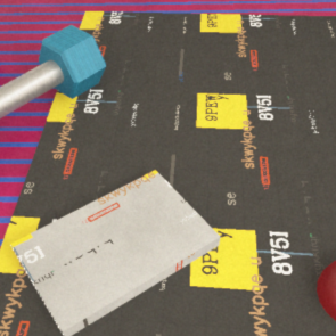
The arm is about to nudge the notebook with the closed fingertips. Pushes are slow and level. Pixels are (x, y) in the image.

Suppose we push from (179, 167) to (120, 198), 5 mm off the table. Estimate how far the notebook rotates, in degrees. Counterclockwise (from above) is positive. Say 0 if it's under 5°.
15

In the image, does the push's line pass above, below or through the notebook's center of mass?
Above it

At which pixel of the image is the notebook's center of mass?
(115, 244)

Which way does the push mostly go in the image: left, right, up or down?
left
